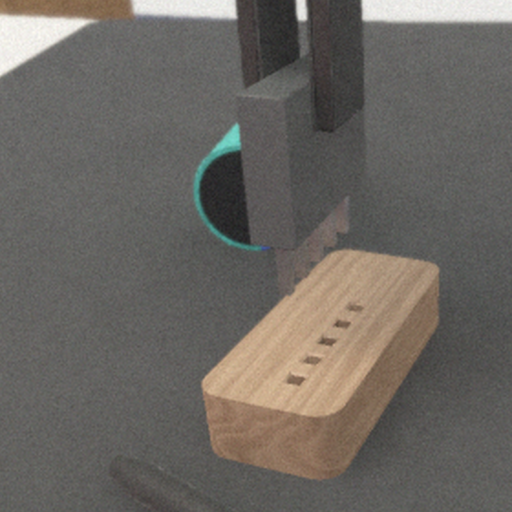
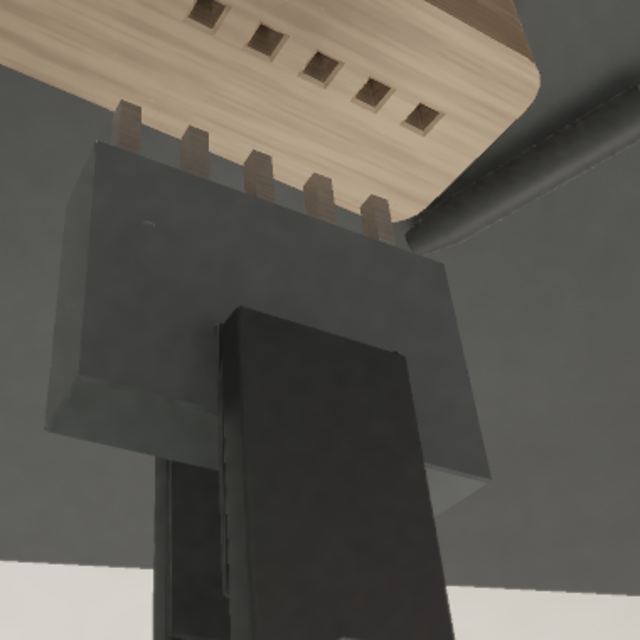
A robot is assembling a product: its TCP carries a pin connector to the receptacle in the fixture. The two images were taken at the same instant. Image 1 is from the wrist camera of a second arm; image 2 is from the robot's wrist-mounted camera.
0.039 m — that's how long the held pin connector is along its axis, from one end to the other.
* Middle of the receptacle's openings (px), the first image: [327, 340]
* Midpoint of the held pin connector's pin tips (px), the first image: [316, 259]
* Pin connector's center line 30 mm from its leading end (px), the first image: [308, 118]
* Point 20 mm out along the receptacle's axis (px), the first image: [322, 255]
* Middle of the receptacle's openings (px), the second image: [320, 69]
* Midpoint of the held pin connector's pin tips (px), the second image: [257, 160]
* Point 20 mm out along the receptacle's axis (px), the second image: [336, 183]
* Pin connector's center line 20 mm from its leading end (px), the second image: [266, 294]
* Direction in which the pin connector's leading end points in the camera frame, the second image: [0.00, -0.84, 0.55]
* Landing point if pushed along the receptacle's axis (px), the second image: [251, 76]
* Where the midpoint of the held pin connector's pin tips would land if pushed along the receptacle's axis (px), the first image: [320, 321]
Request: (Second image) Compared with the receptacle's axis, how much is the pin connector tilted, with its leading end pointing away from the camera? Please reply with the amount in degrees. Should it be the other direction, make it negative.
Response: 0.0
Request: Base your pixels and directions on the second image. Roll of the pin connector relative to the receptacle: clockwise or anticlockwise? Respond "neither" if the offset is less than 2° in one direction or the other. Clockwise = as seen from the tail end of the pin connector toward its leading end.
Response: Anticlockwise
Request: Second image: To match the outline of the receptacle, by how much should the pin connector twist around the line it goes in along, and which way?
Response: Clockwise, 2.9°.
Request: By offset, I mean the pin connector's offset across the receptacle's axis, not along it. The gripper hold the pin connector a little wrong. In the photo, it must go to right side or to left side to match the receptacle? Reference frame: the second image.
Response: Right side
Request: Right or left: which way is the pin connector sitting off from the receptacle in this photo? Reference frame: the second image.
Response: left
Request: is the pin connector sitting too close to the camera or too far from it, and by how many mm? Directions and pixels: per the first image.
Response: too far from the camera, 8.4 mm
